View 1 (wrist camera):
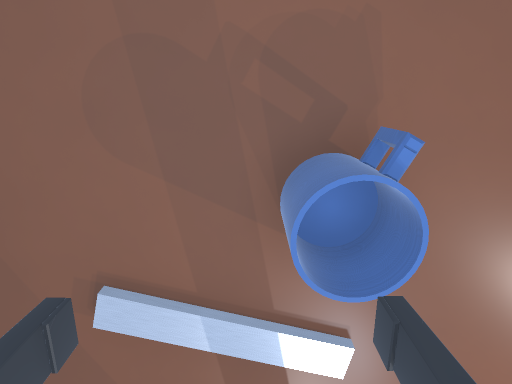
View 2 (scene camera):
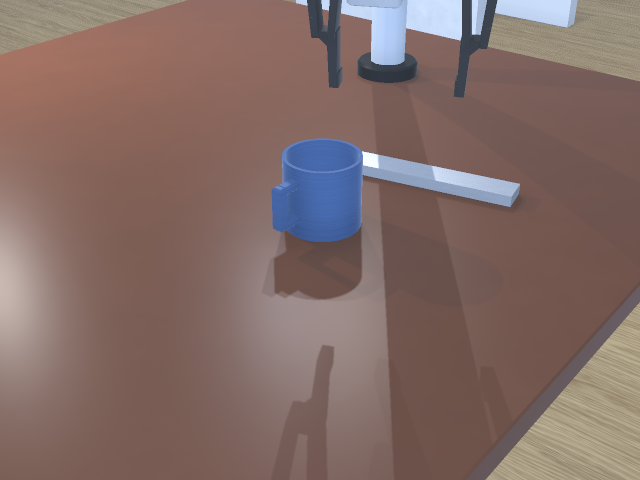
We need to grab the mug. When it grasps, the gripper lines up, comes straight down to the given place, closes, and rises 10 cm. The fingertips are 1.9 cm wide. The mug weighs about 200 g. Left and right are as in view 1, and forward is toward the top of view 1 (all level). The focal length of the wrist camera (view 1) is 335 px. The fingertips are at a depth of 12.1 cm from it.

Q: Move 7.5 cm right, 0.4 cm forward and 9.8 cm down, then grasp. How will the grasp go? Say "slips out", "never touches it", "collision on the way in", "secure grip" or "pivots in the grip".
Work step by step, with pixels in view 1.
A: Open fingertips: (270, 217) and (438, 216)
Their height above the table: 5.7 cm
Way in: clear.
The fingers overlap it by 2.0 cm from their tips.
Width at the pads: 8.1 cm
Once gripped, the pads press on it about 5° from head-on.
Weight: about 200 g
Center of mass: (344, 209), 0.4 cm horizontally from the middle of where it's gripped
The pads can hold that.
Answer: secure grip

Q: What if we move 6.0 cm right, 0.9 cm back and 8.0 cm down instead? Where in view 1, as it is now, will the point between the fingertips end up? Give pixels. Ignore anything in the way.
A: (336, 247)

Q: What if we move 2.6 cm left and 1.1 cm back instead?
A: (156, 346)
